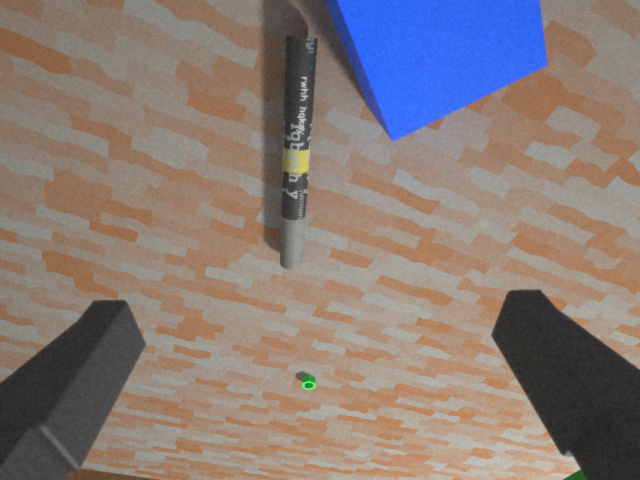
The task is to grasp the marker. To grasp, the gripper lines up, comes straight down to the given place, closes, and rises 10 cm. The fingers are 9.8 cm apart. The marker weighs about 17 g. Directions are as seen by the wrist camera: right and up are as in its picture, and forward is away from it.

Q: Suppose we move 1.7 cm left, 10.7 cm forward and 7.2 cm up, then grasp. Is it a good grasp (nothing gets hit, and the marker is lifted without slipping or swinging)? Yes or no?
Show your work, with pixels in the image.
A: Open fingertips: (209, 157) and (372, 153)
Their height above the table: 0.7 cm
Way in: clear.
The fingers overlap it by 0.9 cm from their tips.
Width at the pads: 1.6 cm
Once gripped, the pads press on it head-on.
Weight: about 17 g
Center of mass: (295, 171), 1.0 cm horizontally from the middle of where it's gripped
The pads can hold that.
Answer: Yes

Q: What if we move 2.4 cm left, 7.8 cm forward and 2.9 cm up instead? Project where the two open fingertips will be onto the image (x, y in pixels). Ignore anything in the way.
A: (175, 226) and (367, 222)

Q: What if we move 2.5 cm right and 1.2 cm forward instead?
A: (239, 313) and (556, 305)

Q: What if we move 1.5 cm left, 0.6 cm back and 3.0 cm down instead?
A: (64, 450) and (453, 438)

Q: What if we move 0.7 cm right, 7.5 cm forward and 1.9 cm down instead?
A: (235, 323) and (431, 318)

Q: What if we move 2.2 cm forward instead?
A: (174, 306) and (462, 299)

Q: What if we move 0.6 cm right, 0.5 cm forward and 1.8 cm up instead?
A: (168, 256) and (508, 248)

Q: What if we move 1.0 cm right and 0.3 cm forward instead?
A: (181, 320) and (528, 311)
